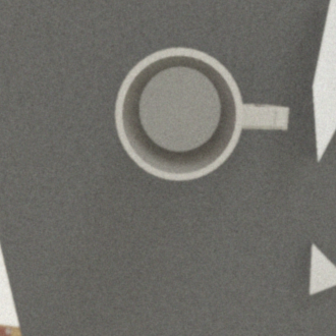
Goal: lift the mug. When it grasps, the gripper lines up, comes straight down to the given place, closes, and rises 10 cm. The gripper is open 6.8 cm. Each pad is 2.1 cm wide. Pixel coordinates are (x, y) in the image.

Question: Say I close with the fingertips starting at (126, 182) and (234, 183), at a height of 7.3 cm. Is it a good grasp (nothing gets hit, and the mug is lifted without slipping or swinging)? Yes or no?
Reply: No
